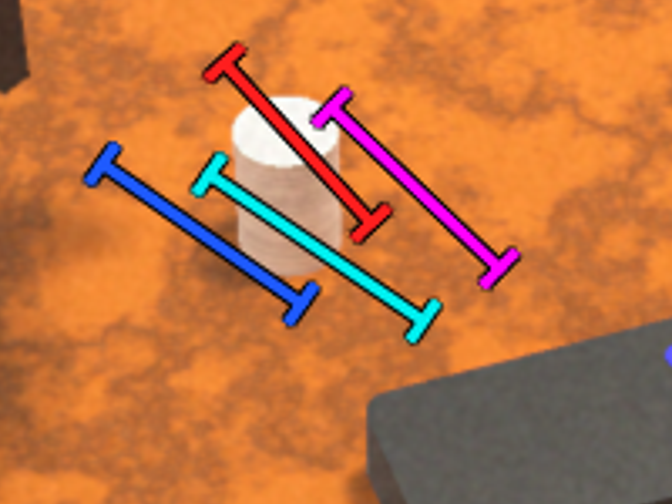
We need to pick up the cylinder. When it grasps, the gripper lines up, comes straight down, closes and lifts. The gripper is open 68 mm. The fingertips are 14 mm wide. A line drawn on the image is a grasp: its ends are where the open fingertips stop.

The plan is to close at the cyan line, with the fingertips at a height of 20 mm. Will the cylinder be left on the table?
Yes
